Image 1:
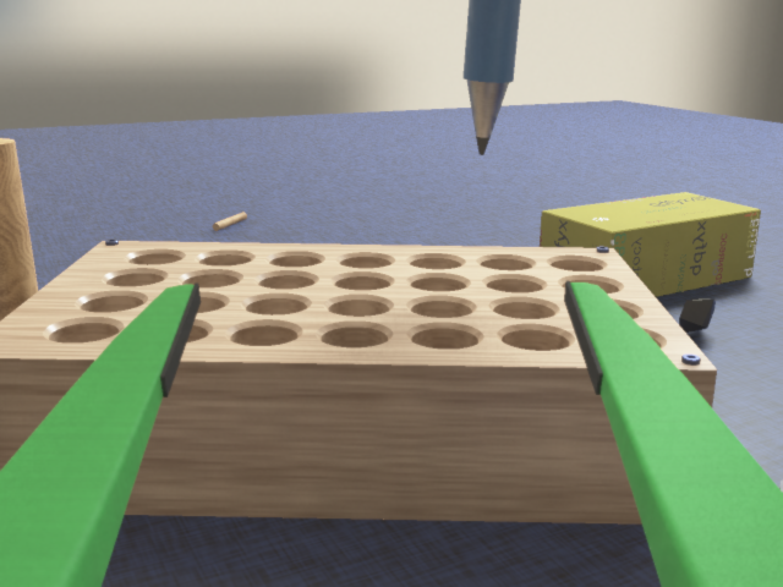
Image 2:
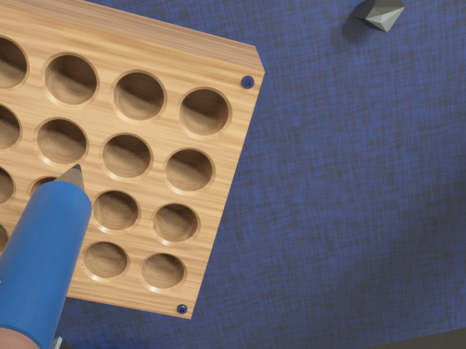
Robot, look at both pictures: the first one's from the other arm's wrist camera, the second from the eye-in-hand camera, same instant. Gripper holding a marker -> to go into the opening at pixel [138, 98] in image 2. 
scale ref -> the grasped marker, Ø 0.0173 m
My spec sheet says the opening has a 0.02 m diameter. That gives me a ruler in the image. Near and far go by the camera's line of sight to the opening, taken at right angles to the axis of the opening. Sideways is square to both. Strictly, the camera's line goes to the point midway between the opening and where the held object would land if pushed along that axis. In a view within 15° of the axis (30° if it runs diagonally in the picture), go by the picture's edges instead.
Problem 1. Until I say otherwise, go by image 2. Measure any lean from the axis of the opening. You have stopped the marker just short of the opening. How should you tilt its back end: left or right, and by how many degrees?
Left, 3°
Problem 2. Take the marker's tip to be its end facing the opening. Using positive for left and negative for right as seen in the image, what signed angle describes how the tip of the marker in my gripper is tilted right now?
3°
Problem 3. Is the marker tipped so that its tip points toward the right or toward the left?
Its tip points toward the left.
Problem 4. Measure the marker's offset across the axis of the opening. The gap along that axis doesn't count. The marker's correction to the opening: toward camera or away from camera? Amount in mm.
Toward camera, 16 mm.
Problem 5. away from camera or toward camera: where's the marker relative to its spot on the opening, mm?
away from camera, 16 mm
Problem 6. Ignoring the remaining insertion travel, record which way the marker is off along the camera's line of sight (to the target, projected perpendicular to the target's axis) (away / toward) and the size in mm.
Away, 16 mm
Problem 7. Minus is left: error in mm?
-9 mm
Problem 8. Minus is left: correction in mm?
9 mm
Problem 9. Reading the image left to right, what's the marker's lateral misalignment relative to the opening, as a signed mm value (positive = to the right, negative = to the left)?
-9 mm
